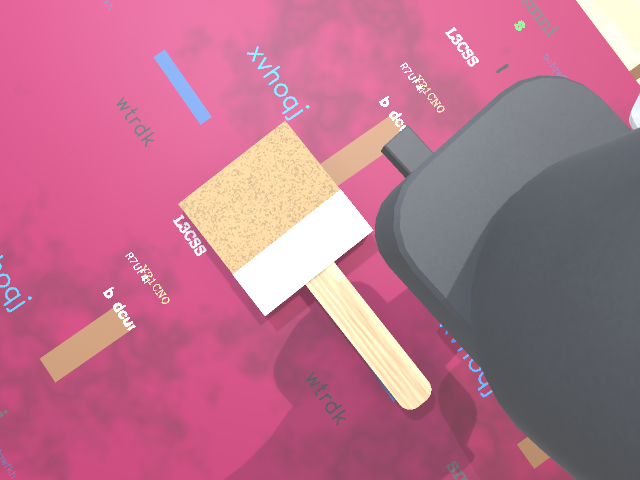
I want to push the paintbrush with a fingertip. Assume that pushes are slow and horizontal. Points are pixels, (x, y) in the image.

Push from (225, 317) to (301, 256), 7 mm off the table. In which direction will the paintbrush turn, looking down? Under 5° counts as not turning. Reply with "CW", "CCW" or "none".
none
